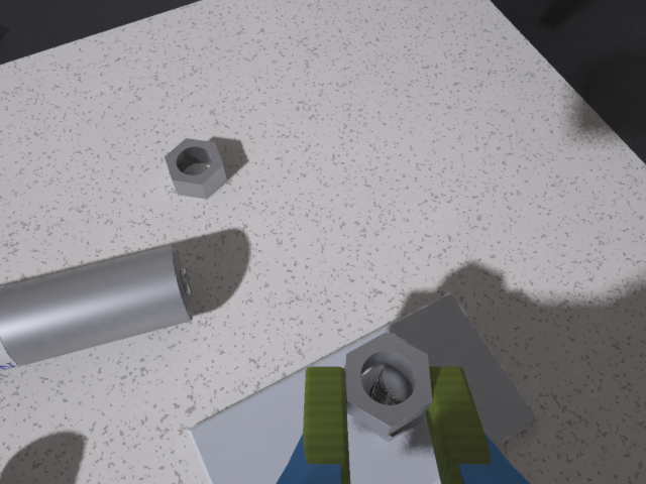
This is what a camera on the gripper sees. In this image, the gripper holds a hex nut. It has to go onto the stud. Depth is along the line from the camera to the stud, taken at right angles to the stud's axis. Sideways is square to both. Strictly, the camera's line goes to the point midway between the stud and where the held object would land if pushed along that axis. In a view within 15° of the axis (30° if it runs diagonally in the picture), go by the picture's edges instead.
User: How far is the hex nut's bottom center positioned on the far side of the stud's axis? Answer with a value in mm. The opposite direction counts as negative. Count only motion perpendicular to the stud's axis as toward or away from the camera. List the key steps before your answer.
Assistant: Bottom at (383, 389), stud at (404, 377)
Gap along the axis ≈ 2.0 mm
Pushed straight on, it lands at (382, 392)
Its miss has a component of 23.9 px toward the camera
Scale that way ≈ 4.64 px/mm
Offset = 23.9 / 4.64 = 5.2 mm
So: -5.2

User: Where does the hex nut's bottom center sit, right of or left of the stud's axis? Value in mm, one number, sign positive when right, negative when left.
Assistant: -2.3

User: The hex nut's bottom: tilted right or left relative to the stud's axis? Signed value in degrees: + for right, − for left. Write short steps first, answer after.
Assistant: Bottom at (383, 389)
10 mm back along its center line: (389, 374)
If it were straight, that would be at (390, 378)
The difference has a component of 2.6 px left
At about 5.42 px/mm, that's 2.6 / 5.42 = 0.5 mm
Its rear end leans asin(0.5 / 10) = 3° that way, so its bottom points right
So: 3

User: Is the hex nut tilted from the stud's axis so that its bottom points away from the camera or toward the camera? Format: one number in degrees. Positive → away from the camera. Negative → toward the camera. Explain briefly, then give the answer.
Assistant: Bottom at (383, 389)
10 mm back along its center line: (389, 374)
If it were straight, that would be at (390, 378)
The difference has a component of 2.4 px away from the camera
At about 5.13 px/mm, that's 2.4 / 5.13 = 0.5 mm
Its rear end leans asin(0.5 / 10) = 3° that way, so its bottom points toward the camera
So: -3

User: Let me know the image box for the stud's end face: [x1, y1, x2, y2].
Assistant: [381, 355, 426, 400]

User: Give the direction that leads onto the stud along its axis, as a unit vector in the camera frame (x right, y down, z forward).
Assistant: [-0.02, 0.45, 0.89]

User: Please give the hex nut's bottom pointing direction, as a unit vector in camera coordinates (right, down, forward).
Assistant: [-0.01, 0.51, 0.86]

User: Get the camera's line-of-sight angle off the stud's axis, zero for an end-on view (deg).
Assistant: 17°
